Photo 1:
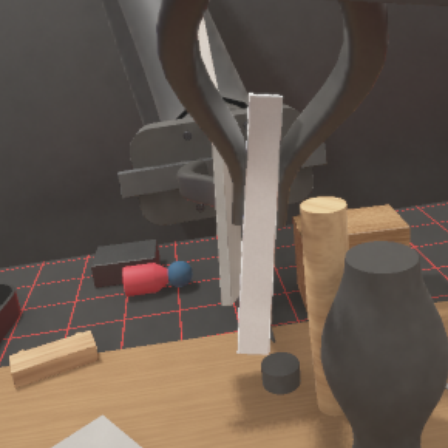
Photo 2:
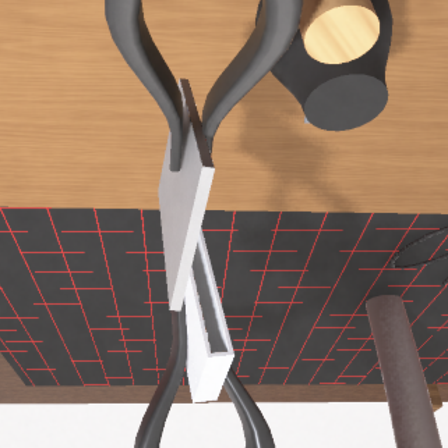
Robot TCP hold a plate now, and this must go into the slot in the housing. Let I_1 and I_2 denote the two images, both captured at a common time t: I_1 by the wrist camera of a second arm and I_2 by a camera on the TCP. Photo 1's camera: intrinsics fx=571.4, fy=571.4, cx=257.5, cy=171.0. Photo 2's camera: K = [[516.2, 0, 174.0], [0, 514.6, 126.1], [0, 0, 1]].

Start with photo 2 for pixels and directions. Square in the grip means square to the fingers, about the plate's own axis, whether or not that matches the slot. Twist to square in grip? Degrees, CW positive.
+6°

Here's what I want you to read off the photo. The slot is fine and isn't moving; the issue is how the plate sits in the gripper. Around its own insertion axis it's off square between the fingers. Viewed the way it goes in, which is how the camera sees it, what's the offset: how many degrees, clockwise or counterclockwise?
6 degrees counterclockwise

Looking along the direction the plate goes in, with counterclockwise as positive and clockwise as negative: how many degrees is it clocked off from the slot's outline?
-7°

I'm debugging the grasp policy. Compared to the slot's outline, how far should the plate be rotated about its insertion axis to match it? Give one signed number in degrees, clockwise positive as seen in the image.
-7°

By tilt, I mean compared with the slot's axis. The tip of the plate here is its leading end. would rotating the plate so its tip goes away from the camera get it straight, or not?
yes

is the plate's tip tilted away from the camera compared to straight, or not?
no

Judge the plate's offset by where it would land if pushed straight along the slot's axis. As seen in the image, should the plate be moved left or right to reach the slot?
Right
